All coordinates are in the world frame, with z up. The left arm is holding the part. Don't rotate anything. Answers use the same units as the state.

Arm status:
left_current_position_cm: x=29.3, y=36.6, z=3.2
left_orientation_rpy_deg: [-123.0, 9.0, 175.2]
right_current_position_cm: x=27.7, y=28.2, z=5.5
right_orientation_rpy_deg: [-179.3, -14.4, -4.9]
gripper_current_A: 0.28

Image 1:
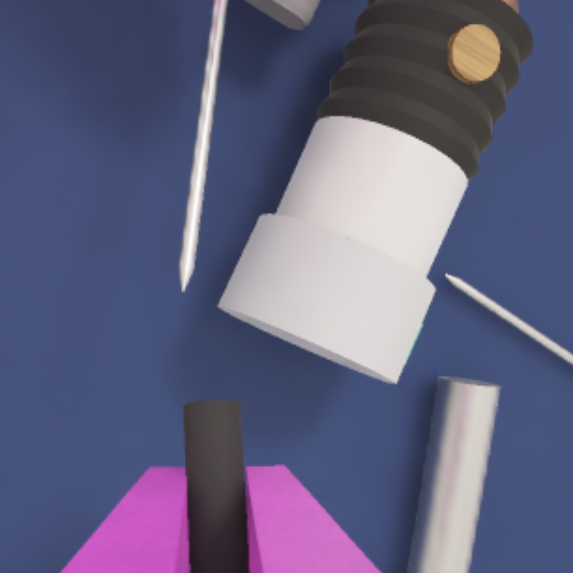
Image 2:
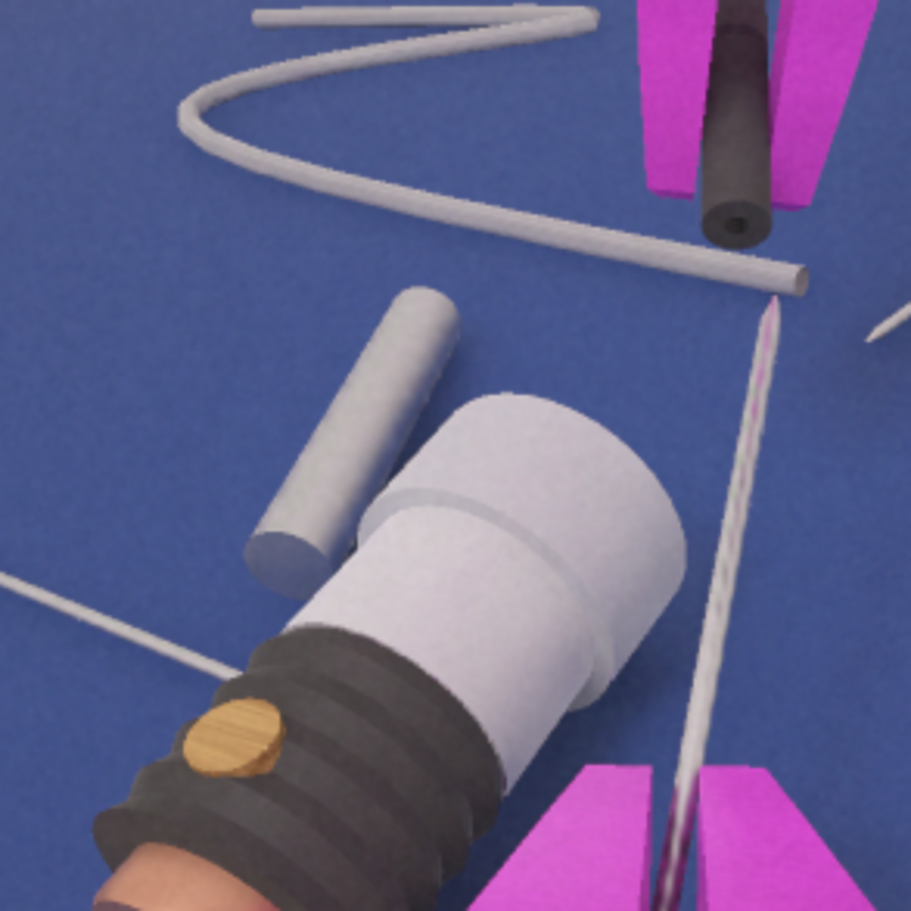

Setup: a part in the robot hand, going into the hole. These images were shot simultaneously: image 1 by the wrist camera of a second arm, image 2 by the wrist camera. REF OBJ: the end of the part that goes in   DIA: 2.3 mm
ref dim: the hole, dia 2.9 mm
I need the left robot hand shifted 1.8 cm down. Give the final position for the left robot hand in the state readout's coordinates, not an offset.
x=29.3, y=36.6, z=1.4
